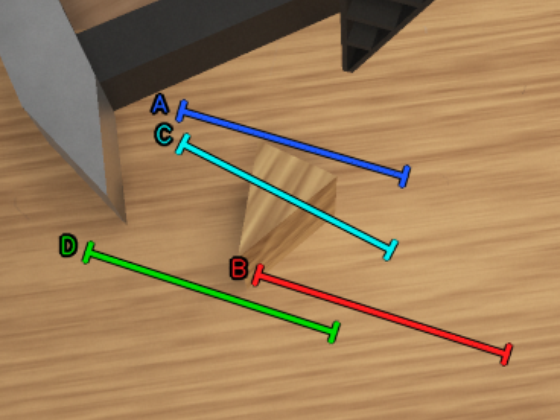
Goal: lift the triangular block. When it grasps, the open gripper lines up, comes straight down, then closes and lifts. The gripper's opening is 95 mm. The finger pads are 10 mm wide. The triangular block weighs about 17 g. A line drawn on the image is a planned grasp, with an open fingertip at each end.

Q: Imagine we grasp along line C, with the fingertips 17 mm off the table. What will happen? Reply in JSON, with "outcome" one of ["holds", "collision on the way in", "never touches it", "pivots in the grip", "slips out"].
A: {"outcome": "holds"}
